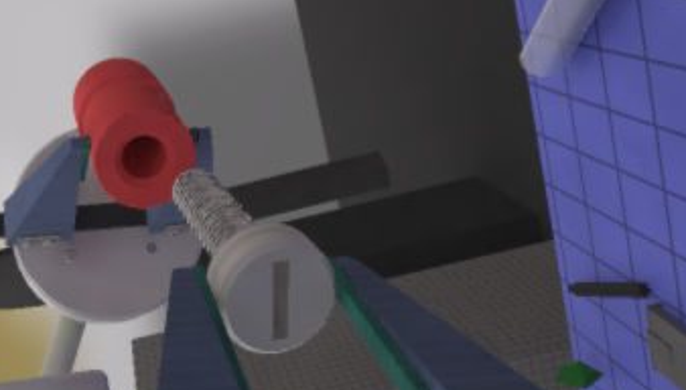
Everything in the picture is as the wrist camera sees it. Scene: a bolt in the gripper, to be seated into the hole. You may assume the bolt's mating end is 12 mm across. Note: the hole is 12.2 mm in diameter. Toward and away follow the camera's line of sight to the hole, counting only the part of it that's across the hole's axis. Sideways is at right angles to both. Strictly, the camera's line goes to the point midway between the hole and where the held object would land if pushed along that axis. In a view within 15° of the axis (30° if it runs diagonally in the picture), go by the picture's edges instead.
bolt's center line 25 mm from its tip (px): x=229, y=234
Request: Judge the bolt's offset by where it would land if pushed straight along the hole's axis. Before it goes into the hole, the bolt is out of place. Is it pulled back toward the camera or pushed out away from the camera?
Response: Pushed out
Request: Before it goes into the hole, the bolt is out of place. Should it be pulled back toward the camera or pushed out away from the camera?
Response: Pulled back
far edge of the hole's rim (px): x=155, y=178
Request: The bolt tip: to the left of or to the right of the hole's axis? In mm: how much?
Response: 7.4 mm right
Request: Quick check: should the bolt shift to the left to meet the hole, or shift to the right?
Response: It should shift to the left.
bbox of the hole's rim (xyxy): [122, 137, 168, 181]
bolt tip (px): x=194, y=190
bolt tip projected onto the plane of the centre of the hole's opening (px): x=181, y=168
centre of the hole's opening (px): x=145, y=159
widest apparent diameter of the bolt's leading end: 47 px
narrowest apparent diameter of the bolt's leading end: 42 px
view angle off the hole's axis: 22°
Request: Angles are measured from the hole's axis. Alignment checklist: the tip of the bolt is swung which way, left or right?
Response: left
